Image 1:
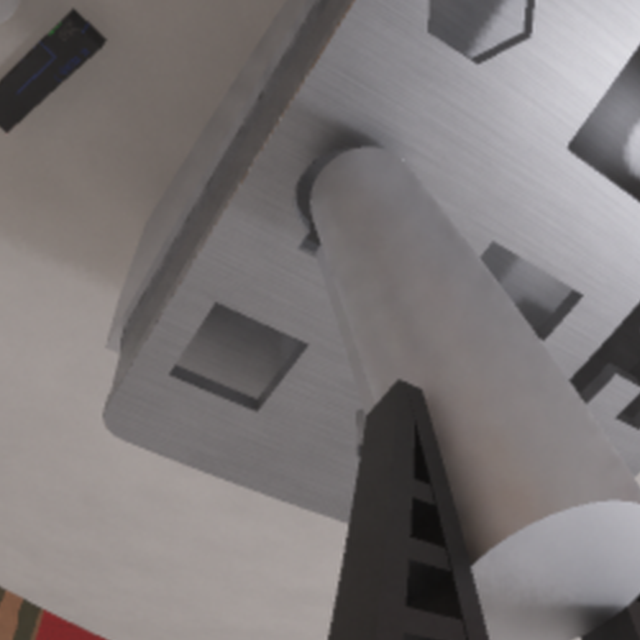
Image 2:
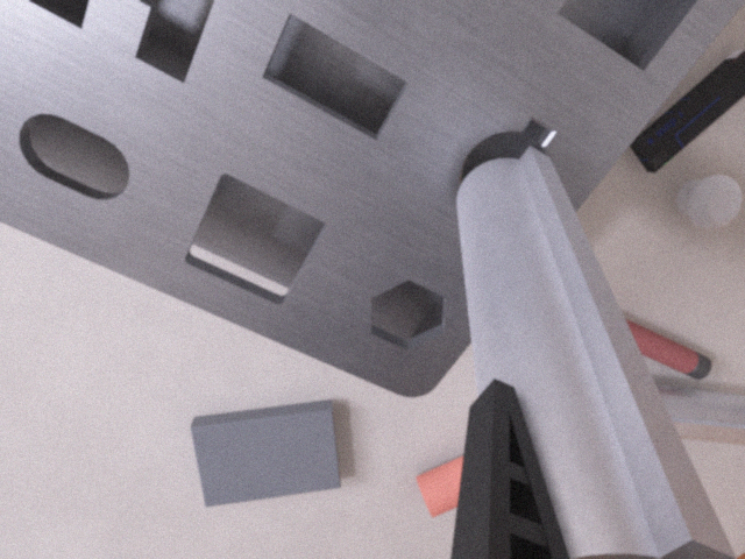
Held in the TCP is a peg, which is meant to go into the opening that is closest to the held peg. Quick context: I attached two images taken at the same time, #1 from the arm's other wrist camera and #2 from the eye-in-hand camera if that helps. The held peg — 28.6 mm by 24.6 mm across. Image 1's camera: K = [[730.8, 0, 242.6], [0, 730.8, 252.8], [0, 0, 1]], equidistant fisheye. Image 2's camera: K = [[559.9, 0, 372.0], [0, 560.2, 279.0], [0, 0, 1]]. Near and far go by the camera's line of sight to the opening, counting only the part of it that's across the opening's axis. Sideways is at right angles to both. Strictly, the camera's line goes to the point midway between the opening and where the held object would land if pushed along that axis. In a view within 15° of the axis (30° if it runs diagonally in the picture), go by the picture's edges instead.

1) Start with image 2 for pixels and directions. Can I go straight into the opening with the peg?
No. Tilt the peg's rear end 5.6° right and 2.5° to the near side, pivoting on its tip. Move the peg 4 mm right and 2 mm to the near side. Then slide it straight in.
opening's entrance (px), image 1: (350, 199)
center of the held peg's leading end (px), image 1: (365, 200)
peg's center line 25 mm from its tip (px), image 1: (391, 248)
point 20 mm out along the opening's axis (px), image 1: (361, 242)
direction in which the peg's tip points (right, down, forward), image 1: [-0.05, -0.43, 0.90]
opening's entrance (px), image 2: (506, 177)
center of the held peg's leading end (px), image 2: (502, 200)
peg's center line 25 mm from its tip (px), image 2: (514, 249)
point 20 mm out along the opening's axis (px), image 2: (521, 205)
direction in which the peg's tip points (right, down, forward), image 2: [0.07, -0.58, 0.81]
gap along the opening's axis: 8 mm
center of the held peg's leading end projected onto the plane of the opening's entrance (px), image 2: (496, 190)
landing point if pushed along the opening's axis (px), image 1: (360, 185)
